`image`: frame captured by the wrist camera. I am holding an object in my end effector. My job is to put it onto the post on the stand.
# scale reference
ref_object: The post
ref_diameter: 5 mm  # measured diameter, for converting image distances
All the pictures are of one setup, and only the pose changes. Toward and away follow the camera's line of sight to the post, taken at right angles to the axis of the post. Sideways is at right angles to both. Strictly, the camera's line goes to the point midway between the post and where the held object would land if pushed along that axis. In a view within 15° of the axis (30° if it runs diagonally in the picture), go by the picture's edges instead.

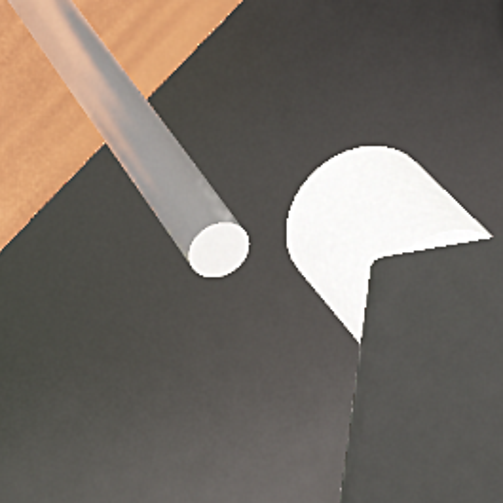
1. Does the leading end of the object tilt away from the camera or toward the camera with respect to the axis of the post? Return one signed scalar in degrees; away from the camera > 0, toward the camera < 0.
4.0

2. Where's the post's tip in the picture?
[219, 250]

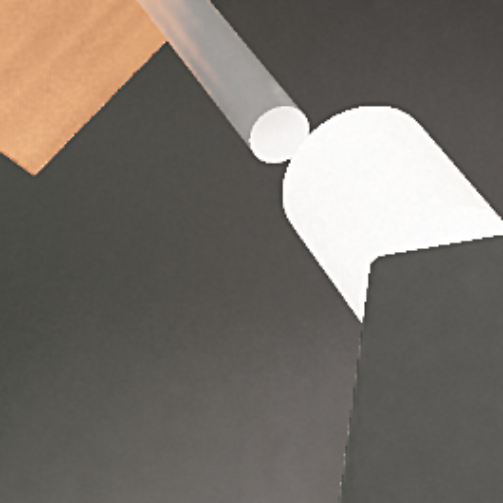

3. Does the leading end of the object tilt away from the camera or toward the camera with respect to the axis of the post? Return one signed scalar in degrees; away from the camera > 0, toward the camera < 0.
-0.4

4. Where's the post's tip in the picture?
[279, 134]

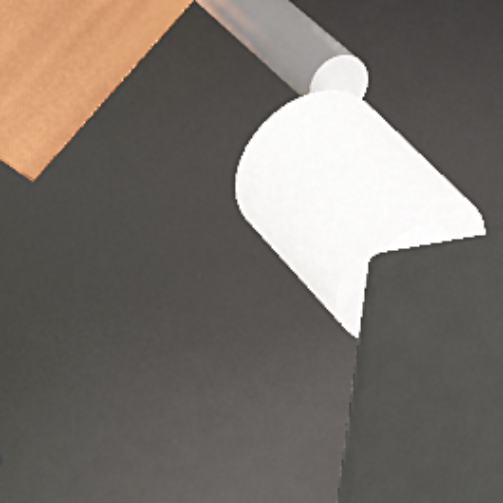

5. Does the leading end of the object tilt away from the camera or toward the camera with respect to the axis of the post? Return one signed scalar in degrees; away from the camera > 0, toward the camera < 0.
-6.6

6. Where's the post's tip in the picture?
[339, 86]

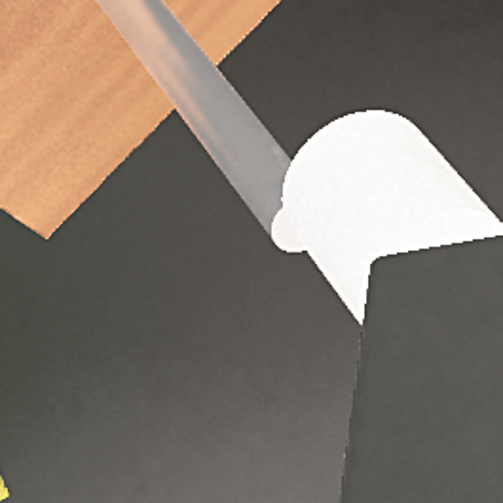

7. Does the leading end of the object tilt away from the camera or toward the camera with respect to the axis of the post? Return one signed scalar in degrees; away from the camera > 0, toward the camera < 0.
-0.1

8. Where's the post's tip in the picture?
[301, 224]

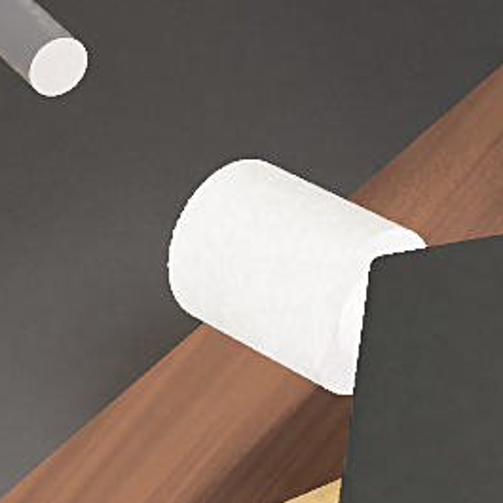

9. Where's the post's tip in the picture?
[58, 67]

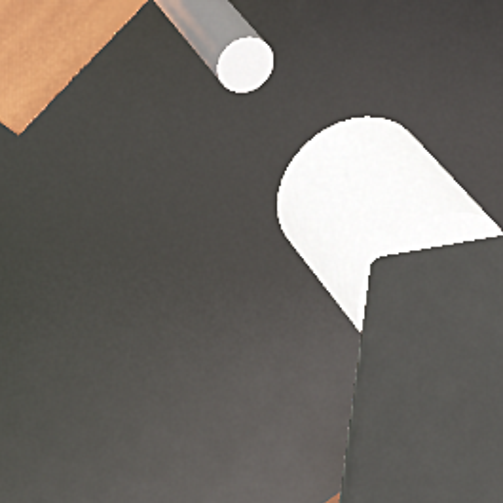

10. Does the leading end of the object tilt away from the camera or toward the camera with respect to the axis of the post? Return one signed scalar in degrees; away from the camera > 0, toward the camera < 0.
0.0

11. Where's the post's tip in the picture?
[245, 65]

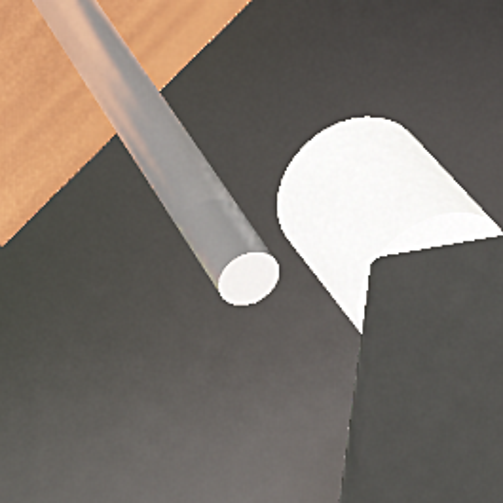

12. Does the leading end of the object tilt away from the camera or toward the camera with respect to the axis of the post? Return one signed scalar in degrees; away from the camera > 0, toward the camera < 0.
2.5

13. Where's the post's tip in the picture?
[249, 278]

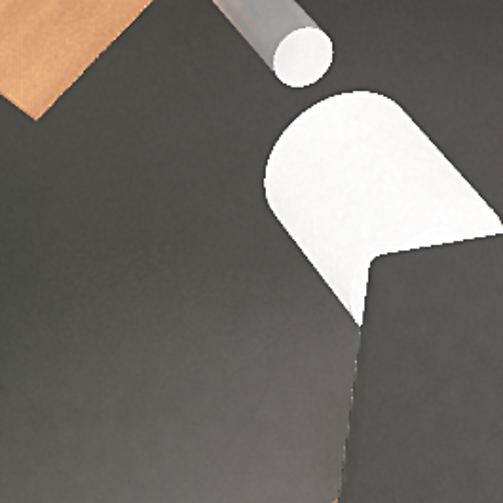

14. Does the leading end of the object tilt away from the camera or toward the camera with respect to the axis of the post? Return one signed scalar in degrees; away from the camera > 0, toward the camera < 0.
-2.6

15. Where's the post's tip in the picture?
[303, 57]
